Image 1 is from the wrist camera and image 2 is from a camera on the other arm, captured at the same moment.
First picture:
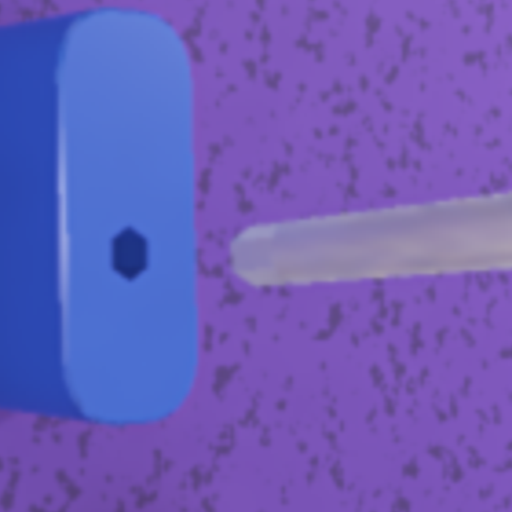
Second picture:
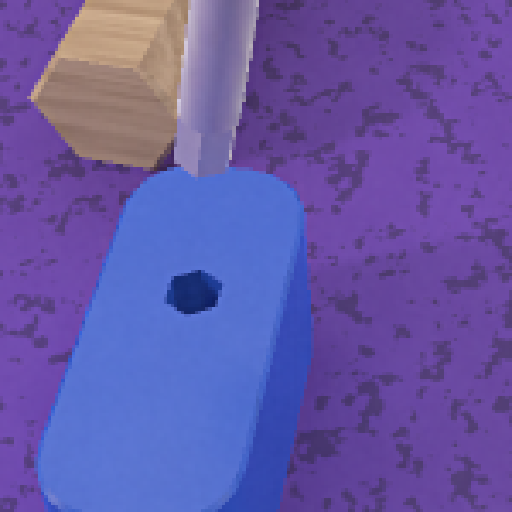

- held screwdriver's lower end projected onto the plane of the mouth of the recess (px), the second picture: (219, 294)
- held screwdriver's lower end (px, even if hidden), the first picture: (251, 256)
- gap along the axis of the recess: 28.7 mm
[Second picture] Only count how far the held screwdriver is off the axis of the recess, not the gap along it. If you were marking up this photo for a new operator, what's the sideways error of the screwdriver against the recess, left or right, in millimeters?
Right, 3.8 mm
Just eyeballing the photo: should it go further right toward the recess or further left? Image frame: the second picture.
It should go further left.
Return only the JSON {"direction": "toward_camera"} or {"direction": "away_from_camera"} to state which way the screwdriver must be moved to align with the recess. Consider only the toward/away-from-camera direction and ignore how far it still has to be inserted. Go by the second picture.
{"direction": "away_from_camera"}
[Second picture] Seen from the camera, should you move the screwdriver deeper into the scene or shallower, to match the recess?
Deeper
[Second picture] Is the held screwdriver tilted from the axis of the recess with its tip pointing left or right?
left
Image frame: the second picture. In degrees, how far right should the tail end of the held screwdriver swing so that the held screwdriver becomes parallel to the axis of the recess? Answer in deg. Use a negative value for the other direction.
-9
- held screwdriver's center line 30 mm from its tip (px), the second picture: (224, 4)
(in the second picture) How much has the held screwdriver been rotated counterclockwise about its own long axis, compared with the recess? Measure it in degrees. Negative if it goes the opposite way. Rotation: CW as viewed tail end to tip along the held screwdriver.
0
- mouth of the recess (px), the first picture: (129, 253)
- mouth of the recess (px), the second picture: (193, 292)
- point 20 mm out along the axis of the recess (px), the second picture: (180, 199)
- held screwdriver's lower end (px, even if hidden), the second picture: (202, 157)
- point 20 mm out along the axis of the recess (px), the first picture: (224, 254)
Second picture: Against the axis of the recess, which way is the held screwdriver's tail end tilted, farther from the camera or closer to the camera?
closer
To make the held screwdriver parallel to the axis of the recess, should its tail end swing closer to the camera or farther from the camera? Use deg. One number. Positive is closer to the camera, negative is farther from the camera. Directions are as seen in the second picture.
-8
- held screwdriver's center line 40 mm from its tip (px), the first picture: (460, 235)
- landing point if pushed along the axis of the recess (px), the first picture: (111, 254)
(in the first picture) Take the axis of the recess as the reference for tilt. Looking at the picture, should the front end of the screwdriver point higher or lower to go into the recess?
higher
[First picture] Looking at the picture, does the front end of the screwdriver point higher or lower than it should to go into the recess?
lower
